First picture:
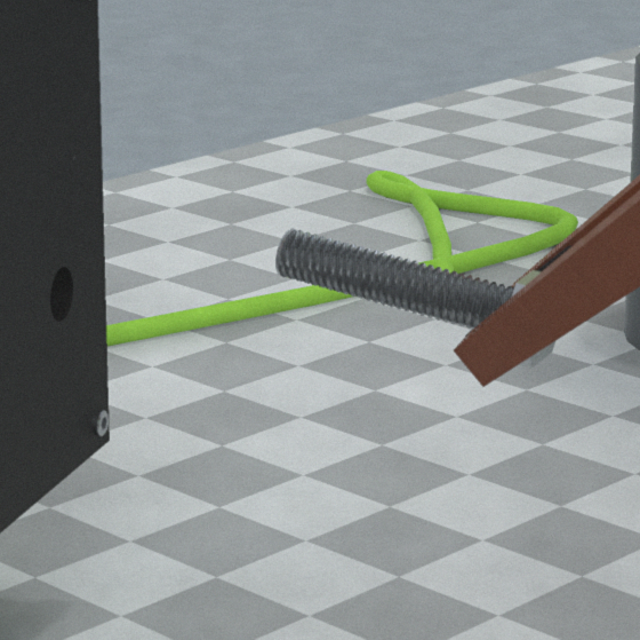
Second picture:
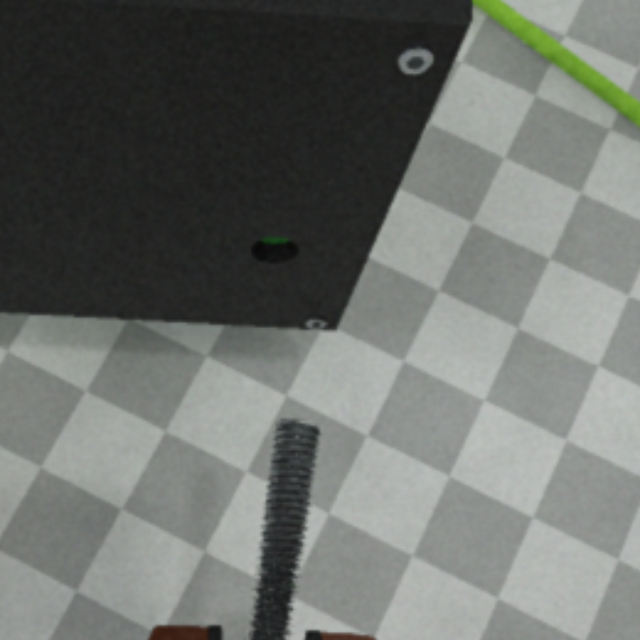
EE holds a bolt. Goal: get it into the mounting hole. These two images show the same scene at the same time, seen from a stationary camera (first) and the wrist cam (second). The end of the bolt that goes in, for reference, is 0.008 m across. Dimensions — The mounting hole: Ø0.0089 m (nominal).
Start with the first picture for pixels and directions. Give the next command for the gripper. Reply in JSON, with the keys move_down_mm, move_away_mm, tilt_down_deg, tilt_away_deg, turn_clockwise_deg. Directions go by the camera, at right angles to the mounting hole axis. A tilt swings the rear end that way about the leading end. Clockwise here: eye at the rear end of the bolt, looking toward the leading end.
{"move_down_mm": 10.3, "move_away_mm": -0.4, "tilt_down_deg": -9, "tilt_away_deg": 3, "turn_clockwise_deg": 0}

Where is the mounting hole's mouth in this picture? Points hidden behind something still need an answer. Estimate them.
(61, 294)

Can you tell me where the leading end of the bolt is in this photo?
(285, 251)

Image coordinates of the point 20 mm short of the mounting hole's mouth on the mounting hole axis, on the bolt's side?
(176, 306)

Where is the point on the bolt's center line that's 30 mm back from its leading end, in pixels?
(463, 300)

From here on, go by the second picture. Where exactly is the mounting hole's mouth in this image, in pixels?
(274, 250)

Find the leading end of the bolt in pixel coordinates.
(298, 424)

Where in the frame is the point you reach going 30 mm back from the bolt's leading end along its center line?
(273, 607)

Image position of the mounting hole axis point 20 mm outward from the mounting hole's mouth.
(271, 351)

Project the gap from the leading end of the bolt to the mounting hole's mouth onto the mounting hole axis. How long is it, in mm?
37 mm

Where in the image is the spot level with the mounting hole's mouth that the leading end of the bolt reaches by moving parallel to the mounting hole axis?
(302, 221)

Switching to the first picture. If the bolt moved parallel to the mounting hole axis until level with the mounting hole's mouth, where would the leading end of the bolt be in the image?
(69, 230)
